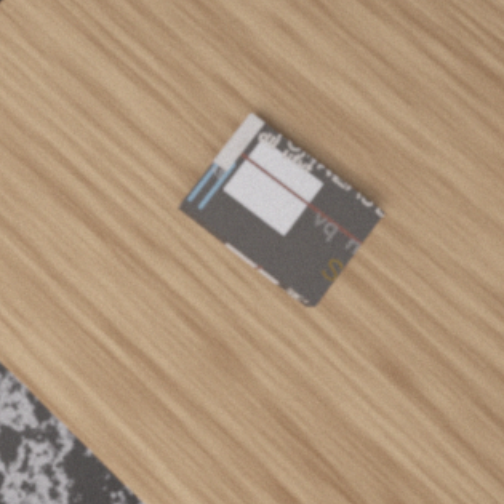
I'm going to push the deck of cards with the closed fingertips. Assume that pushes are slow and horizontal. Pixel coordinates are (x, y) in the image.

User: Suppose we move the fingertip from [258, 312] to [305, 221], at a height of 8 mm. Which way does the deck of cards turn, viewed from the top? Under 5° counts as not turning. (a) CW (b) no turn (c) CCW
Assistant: c
